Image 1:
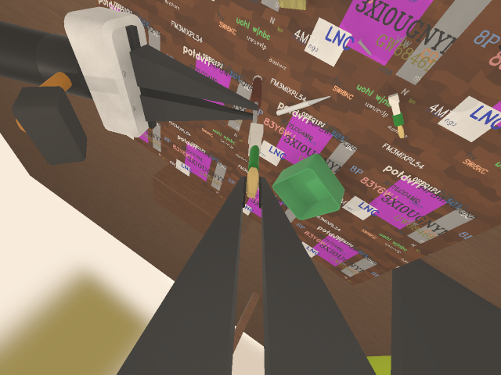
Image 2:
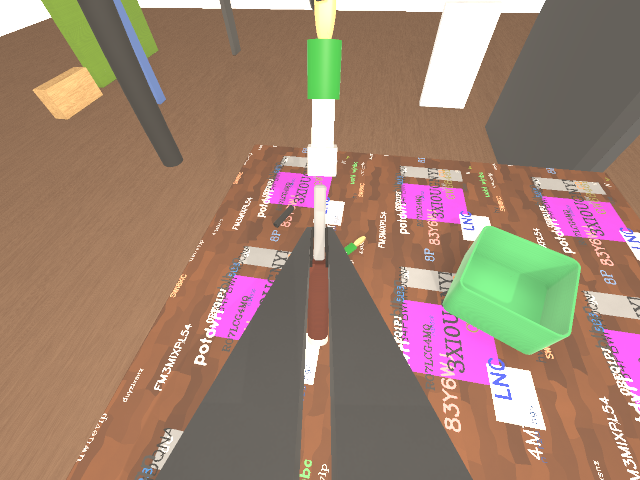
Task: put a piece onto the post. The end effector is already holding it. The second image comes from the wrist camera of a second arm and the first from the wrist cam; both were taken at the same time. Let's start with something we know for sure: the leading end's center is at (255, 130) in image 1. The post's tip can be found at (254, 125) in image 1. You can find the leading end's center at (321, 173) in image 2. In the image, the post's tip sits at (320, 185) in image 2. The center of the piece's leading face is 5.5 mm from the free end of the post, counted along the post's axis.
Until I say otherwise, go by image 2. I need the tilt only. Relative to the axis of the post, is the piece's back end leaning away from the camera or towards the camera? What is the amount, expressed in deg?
0°

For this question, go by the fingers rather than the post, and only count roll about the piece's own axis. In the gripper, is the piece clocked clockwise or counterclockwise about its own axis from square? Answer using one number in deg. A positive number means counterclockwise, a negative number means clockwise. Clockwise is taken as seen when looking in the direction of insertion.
-8

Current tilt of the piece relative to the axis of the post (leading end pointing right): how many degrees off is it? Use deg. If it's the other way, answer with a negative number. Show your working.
Leading end at (321, 173)
50 mm back along its center line: (324, 55)
If it were straight, that would be at (324, 55)
The difference has a component of 0.2 px right
At about 2.36 px/mm, that's 0.2 / 2.36 = 0.1 mm
Its back end leans asin(0.1 / 50) = 0° that way
=> 0
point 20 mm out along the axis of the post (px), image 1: (253, 138)
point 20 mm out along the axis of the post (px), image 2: (320, 143)
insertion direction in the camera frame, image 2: [-0.02, 0.89, 0.45]
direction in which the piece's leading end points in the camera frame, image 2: [-0.02, 0.89, 0.46]
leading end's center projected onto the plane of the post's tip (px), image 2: (321, 184)
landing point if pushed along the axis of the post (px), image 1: (256, 126)
